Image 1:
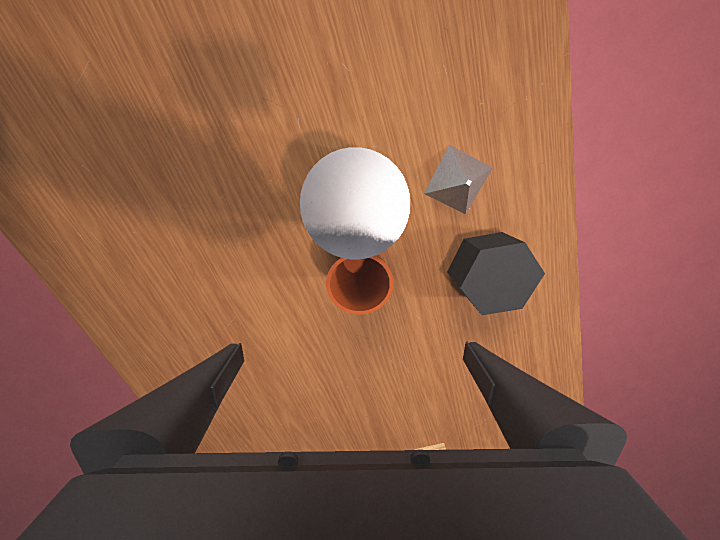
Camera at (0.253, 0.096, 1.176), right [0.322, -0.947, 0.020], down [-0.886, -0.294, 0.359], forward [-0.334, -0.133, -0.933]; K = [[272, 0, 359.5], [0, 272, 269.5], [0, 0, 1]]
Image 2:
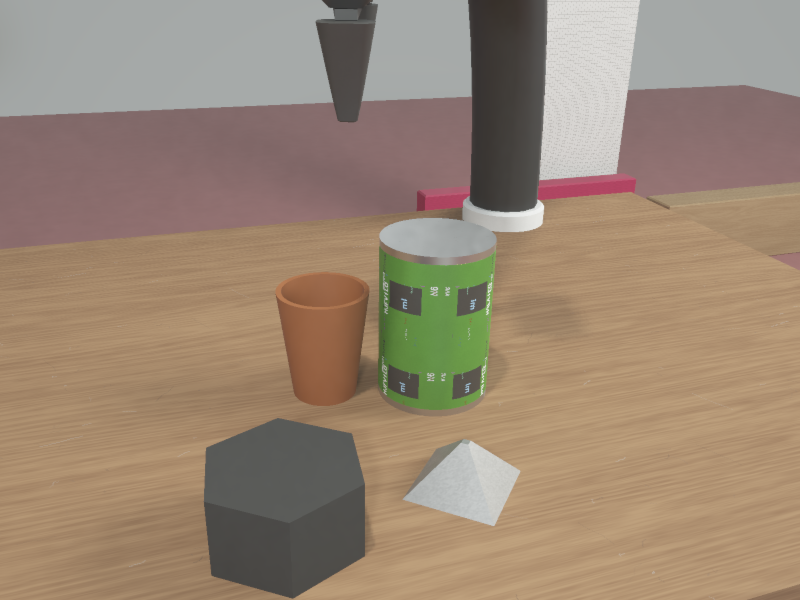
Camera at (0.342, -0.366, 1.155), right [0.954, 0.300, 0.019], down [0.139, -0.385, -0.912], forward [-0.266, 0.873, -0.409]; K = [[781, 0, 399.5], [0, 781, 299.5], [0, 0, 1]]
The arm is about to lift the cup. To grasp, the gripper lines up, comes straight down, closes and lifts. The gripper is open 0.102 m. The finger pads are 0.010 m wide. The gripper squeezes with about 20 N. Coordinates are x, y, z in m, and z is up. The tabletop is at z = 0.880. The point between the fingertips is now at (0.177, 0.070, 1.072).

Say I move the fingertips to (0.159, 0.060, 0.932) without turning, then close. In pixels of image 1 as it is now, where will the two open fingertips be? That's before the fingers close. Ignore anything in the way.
(306, 276) and (411, 276)

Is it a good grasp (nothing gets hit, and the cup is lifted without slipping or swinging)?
Yes

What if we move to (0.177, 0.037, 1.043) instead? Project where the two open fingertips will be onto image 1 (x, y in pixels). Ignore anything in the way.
(321, 335) and (497, 334)

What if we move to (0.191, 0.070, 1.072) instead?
(248, 326) and (478, 325)

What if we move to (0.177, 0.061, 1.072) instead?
(264, 357) and (482, 355)

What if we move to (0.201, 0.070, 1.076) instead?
(249, 311) and (494, 310)
